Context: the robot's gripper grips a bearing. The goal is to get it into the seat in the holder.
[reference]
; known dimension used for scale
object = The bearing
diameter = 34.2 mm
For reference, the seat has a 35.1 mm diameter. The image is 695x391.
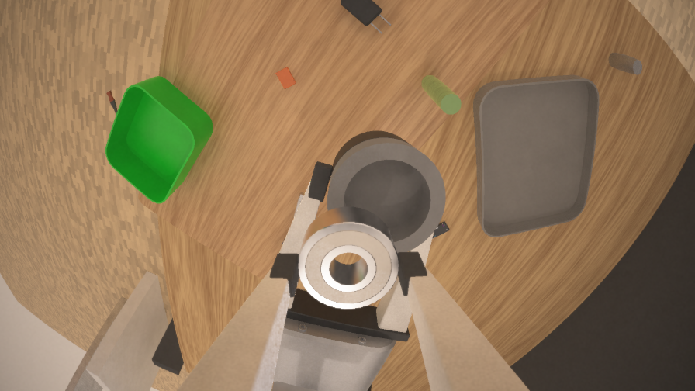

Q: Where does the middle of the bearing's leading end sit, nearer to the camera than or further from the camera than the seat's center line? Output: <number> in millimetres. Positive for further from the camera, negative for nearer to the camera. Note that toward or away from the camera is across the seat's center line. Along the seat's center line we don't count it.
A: 11
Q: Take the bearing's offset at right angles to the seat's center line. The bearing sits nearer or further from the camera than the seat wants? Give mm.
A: Further, 11 mm.
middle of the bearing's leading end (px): (347, 249)
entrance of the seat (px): (387, 203)
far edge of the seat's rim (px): (393, 242)
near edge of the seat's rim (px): (380, 160)
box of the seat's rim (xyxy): [343, 159, 430, 242]
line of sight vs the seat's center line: 21°
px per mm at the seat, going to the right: 2.5
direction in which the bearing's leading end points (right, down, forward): [-0.01, -0.30, 0.95]
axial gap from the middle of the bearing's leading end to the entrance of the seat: 11 mm
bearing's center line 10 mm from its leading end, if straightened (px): (348, 262)
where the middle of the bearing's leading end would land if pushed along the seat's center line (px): (347, 236)
